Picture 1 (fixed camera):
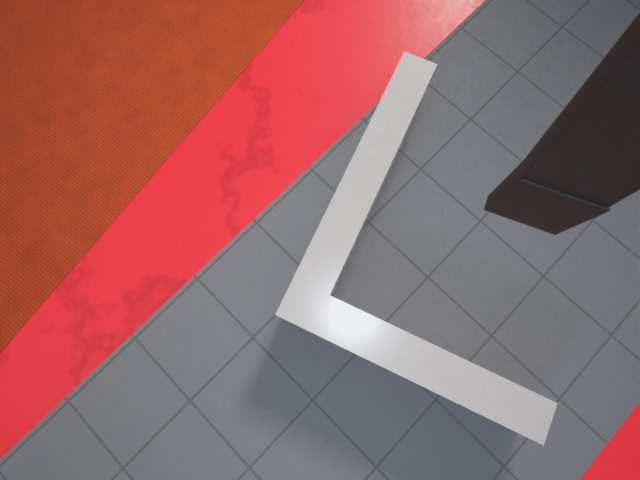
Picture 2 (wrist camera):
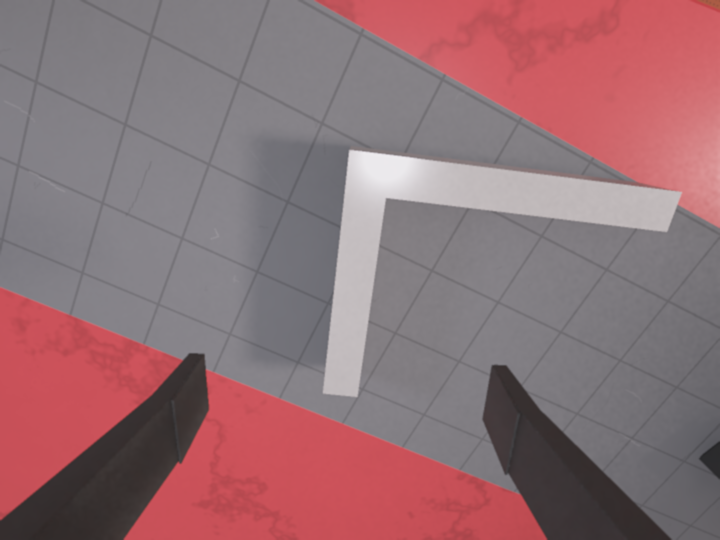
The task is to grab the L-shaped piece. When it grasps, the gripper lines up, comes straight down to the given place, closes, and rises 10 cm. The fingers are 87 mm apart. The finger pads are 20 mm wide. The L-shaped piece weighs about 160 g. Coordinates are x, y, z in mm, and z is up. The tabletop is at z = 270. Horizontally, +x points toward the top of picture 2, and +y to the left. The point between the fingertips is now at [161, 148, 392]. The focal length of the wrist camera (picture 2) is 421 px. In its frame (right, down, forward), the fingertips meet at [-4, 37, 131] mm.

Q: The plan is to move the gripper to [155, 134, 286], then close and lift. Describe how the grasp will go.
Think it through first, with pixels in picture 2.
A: Open fingertips: [298, 278] and [455, 285]
Their height above the table: 16 mm
Way in: clear.
The fingers overlap it by 16 mm from their tips.
Width at the pads: 19 mm
Once gripped, the pads press on it head-on.
Weight: about 160 g
Center of mass: [436, 233], 52 mm horizontally from the middle of where it's gripped
The pads can hold that.
Answer: It's held firmly, and lifts cleanly.

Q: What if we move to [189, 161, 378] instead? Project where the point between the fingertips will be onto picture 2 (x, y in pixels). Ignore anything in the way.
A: [308, 288]
